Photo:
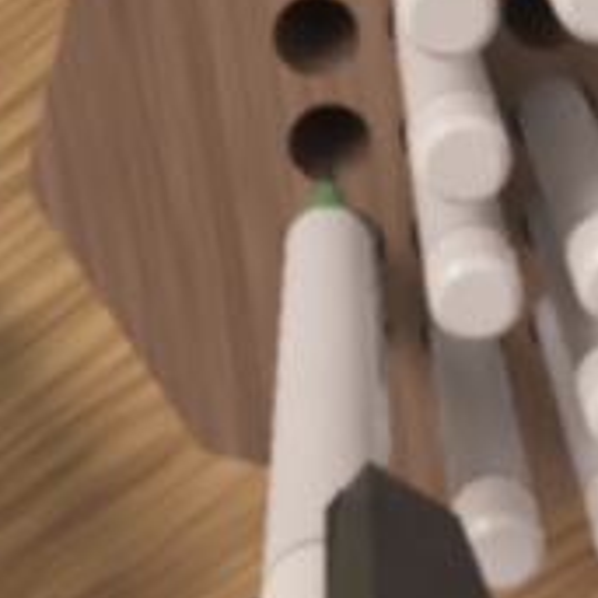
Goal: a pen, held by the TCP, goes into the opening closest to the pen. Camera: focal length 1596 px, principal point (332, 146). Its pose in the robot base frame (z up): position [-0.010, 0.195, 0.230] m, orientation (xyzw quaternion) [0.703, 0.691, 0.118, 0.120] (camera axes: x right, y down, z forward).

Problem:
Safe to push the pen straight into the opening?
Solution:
Yes. It's lined up and straight, so slide it straight in.
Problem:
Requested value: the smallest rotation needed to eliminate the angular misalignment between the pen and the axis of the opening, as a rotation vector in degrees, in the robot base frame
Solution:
[0, 0, 0]
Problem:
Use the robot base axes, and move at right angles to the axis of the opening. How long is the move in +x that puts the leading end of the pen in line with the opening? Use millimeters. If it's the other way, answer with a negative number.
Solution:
0
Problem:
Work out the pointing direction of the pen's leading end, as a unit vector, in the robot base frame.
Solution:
[0.00, 0.00, -1.00]
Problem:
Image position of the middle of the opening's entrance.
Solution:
(329, 143)
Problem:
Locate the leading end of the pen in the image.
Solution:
(329, 177)
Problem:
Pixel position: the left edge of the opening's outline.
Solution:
(287, 143)
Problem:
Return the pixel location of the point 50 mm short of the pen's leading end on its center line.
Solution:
(328, 375)
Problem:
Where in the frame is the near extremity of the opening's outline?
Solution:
(330, 102)
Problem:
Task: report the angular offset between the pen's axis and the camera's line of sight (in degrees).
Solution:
20°
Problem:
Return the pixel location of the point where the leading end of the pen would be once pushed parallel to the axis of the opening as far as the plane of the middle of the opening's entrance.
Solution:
(329, 144)
